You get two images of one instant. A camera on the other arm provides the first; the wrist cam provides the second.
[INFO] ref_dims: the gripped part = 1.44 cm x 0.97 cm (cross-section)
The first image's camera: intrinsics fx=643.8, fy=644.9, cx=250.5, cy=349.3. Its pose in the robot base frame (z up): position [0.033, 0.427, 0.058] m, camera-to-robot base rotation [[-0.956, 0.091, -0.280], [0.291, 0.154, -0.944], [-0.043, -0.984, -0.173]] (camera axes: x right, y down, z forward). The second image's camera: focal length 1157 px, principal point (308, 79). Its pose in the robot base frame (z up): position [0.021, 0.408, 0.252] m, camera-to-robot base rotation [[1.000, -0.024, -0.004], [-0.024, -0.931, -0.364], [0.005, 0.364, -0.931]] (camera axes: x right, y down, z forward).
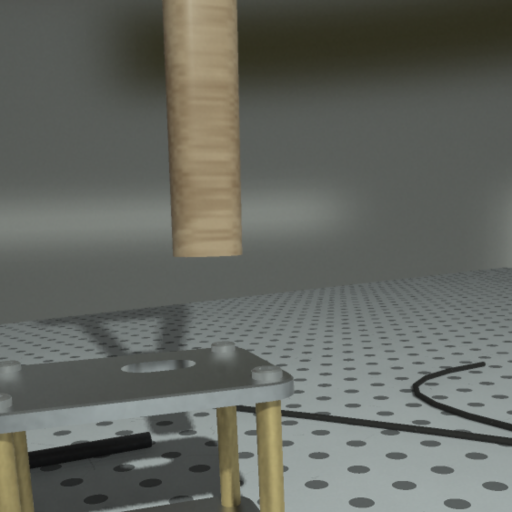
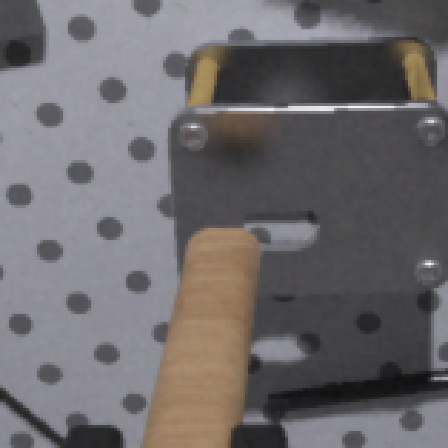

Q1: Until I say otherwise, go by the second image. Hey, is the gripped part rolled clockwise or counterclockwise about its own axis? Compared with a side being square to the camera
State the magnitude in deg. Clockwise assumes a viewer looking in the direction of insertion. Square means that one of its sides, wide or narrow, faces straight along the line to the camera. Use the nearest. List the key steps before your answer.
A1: Across its tip, its midline runs from (187, 251) to (260, 249)
Square to the camera, that would run from (187, 244) to (260, 256)
So it's rolled about 11° counterclockwise
Answer: counterclockwise, 11 degrees
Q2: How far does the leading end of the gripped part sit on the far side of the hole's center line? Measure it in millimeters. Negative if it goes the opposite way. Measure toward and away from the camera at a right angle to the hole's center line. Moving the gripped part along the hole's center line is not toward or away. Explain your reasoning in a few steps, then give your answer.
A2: The second image: tip at (224, 250), hole at (281, 227)
The first image: tip at (207, 255), hole at (158, 365)
Let g be the gap along the axis, d the offset away from the second image's camera, and s the offset to the right in the second image
s ≈ -11.3 mm
In the second image it looks 4.8 mm out along the axis: 0.48 g + 0.88 d + 0.04 s = 4.8
In the first image it looks 22.0 mm out along the axis: 0.98 g + 0.19 d - 0.01 s = 22.0
Solving: g = 23.7 mm, d = -6.9 mm
Answer: -6.9
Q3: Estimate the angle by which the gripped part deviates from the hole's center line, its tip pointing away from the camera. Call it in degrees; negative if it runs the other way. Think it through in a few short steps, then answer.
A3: Tip at (224, 250)
50 mm back along its center line: (198, 404)
If it were straight, that would be at (203, 413)
The difference has a component of 7.6 px closer to the camera
At about 5.37 px/mm, that's 7.6 / 5.37 = 1.4 mm
Its back end leans asin(1.4 / 50) = 2° that way, so its tip points farther from the camera
Answer: +2
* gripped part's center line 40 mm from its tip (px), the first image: (201, 46)
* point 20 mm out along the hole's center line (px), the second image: (279, 275)
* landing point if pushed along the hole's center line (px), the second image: (230, 195)
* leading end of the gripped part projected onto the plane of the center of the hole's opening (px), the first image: (213, 367)
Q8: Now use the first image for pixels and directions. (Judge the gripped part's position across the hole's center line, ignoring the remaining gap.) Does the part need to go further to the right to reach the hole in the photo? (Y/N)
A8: N
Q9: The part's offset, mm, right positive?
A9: 11.8 mm
